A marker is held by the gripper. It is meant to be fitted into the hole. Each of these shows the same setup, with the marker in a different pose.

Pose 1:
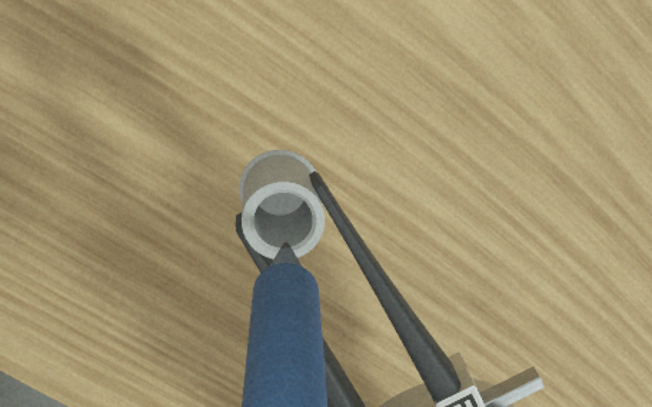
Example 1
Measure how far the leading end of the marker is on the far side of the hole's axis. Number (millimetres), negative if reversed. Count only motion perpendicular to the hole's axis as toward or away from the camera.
6.9
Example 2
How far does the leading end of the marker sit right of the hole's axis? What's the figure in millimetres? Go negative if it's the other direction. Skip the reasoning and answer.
0.1
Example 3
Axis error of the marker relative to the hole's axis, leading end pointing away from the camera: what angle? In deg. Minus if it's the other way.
-1
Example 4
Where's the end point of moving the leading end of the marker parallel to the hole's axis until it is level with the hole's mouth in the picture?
[285, 241]

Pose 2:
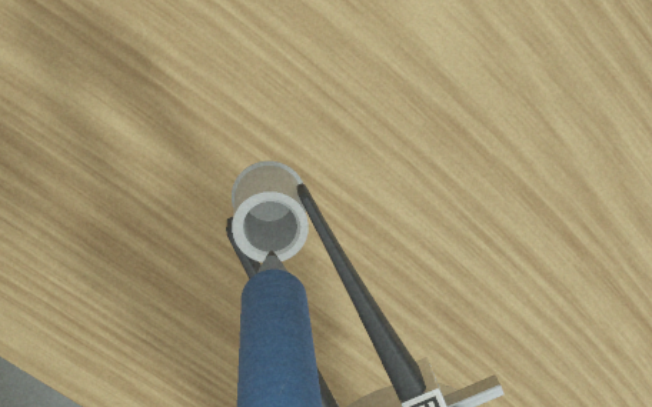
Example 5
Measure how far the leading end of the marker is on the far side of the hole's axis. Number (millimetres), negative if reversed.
0.2
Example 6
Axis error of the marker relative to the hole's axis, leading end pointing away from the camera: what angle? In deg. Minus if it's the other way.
0
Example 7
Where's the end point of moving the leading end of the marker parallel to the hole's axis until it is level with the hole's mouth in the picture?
[270, 228]

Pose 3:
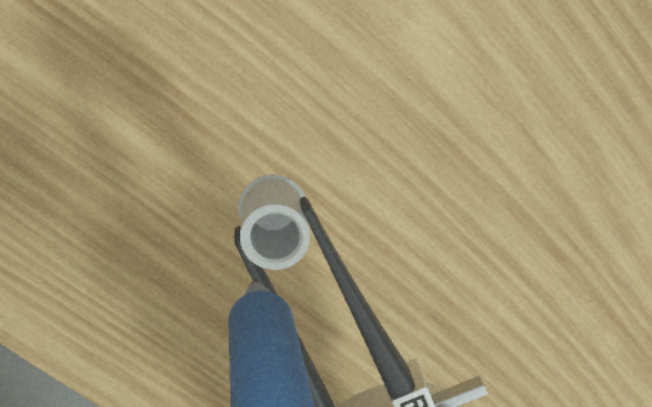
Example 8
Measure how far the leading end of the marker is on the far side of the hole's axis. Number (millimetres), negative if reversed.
-2.2
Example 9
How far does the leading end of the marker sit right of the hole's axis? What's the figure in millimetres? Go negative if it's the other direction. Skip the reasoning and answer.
-7.7
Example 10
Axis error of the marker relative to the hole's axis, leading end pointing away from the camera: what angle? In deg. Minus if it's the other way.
5
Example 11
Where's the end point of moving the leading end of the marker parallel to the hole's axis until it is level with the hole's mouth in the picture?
[255, 233]

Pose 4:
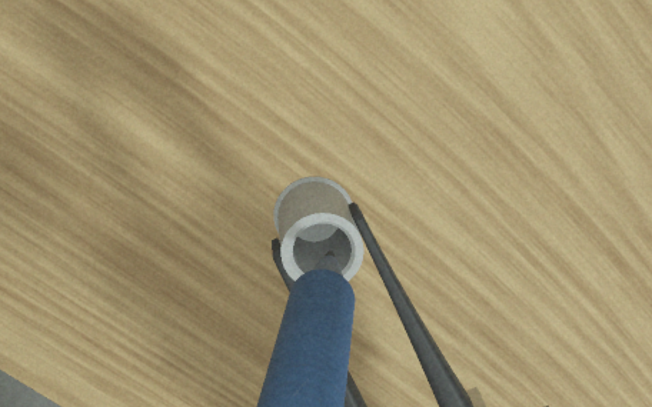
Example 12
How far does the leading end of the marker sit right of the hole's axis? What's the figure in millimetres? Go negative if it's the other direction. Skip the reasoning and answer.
2.7
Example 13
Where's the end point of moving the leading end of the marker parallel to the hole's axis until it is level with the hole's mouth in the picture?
[330, 252]

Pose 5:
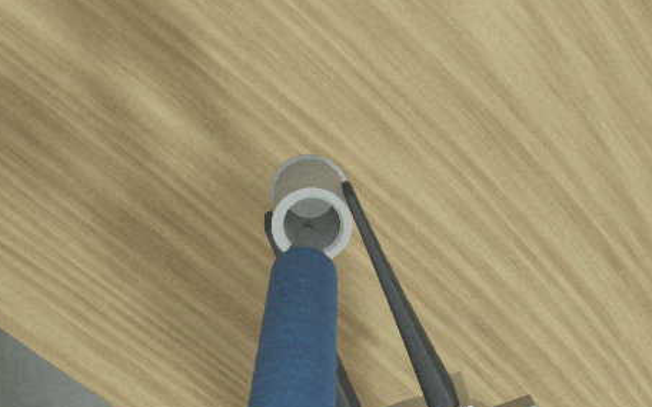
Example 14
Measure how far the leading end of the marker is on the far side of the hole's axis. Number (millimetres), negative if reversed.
-4.8
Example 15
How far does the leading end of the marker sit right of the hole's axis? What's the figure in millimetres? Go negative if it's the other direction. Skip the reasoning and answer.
-1.1
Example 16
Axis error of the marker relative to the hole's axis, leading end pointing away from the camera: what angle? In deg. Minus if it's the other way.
-4
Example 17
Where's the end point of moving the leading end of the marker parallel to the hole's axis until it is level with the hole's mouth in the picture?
[307, 213]

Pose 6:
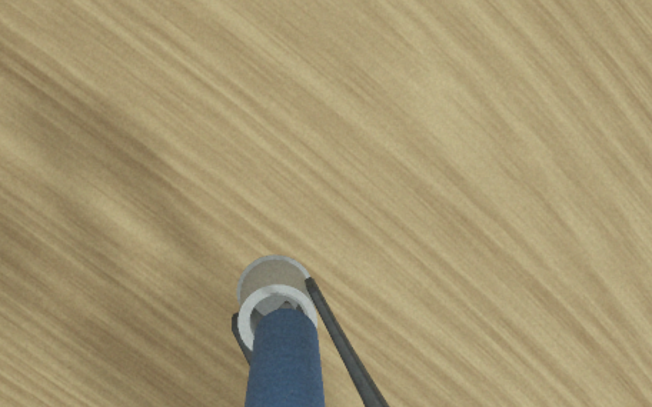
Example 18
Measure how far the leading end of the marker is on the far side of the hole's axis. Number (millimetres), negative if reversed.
-7.4
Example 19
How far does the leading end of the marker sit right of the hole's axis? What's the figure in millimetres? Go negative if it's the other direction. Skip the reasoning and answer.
3.7
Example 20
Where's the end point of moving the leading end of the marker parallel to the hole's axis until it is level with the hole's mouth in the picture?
[286, 301]

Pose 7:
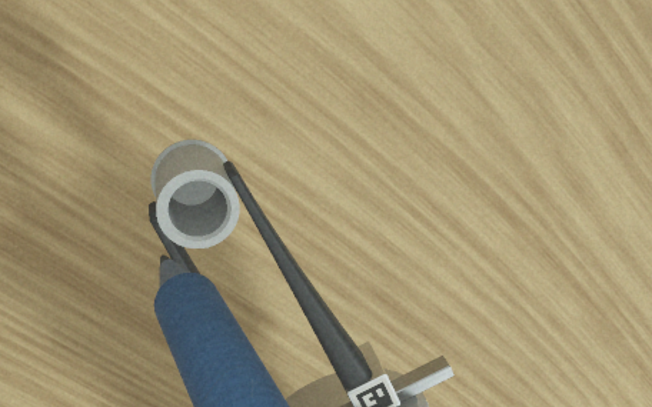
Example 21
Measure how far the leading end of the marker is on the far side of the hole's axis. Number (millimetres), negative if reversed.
12.5
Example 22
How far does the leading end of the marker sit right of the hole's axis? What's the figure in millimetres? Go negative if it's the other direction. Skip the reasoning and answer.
-13.3
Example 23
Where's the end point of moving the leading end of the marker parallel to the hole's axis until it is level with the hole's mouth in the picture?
[162, 250]

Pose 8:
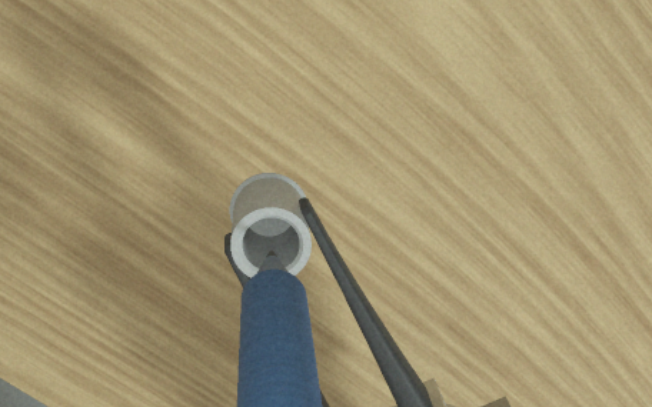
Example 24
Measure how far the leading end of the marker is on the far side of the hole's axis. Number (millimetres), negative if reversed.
0.0
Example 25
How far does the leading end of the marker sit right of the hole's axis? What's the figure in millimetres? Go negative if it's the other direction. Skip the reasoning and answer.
0.0
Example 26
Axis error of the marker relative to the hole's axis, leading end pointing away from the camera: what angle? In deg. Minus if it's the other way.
0
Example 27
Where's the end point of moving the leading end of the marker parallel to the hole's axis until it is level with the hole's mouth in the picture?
[271, 245]
